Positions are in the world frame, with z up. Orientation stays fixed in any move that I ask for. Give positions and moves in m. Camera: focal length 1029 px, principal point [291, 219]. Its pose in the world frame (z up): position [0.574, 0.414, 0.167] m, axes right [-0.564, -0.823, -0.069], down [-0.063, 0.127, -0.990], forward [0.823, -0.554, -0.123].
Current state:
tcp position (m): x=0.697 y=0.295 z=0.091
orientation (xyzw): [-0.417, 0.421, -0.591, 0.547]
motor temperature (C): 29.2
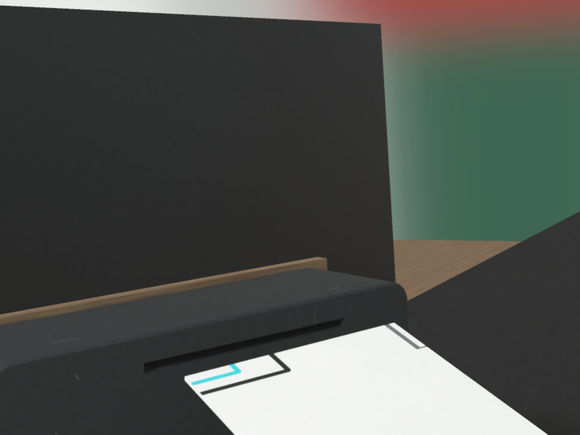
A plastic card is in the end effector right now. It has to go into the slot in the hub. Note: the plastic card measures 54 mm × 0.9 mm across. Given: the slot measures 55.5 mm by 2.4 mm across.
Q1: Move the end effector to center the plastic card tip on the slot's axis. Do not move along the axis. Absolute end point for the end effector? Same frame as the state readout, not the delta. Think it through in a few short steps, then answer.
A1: Now at x=0.697 y=0.295 z=0.091
Move by x=0.000 y=0.000 z=-0.002
x: 0.697 + 0.000 = 0.697
y: 0.295 + 0.000 = 0.295
z: 0.091 - 0.002 = 0.089
Final answer: x=0.697 y=0.295 z=0.089
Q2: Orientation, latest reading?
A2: [-0.417, 0.421, -0.591, 0.547]
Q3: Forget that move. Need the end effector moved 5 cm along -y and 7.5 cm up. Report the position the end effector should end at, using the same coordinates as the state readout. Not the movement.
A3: x=0.697 y=0.245 z=0.166
